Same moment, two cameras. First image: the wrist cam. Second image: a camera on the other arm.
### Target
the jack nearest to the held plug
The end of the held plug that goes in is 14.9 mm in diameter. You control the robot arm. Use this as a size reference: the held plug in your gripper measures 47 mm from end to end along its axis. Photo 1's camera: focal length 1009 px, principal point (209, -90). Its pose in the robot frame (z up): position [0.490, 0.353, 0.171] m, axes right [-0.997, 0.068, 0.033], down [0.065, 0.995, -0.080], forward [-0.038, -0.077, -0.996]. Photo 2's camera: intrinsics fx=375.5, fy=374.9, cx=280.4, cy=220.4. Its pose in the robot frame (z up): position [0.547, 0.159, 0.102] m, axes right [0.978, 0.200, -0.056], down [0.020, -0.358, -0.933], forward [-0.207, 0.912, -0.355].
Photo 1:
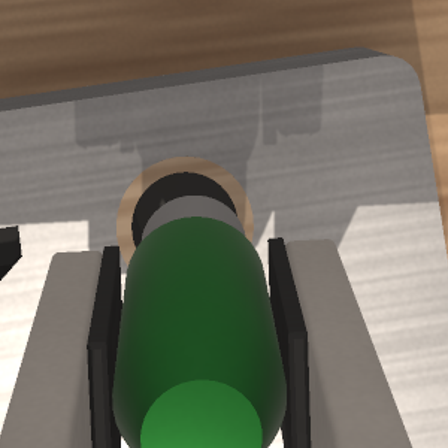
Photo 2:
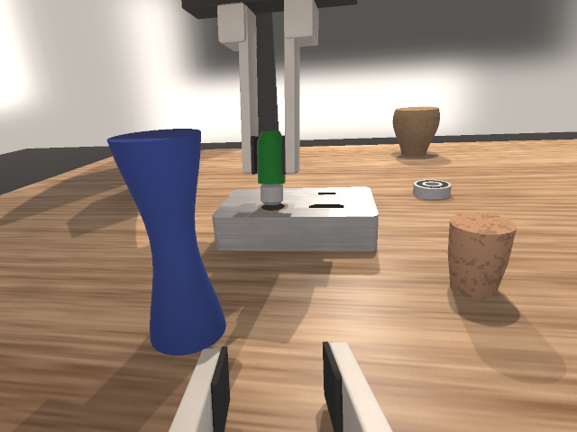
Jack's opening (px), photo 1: (185, 226)
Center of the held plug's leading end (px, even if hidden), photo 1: (193, 240)
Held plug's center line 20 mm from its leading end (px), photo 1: (196, 306)
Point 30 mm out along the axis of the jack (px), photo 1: (187, 287)
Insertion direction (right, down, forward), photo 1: [-0.03, 0.08, 1.00]
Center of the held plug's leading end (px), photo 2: (272, 203)
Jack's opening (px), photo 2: (273, 206)
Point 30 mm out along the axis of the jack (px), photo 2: (270, 161)
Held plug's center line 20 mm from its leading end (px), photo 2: (271, 173)
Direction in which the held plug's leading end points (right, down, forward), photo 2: [0.01, 0.98, 0.21]
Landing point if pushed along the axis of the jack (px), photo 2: (272, 205)
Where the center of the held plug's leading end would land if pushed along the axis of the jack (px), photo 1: (193, 238)
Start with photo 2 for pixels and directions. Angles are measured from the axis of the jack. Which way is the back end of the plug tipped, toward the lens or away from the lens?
Away from the lens
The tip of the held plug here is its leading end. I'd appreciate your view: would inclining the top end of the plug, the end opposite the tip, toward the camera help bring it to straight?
Yes
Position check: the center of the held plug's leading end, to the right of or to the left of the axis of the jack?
Left
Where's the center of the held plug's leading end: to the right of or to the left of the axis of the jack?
Left
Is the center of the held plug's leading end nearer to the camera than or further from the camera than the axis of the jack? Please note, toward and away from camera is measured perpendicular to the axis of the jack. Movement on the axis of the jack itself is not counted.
Further
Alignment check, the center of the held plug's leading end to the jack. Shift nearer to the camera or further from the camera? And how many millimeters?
2.0 mm nearer
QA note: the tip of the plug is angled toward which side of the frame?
Left
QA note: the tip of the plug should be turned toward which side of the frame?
Right
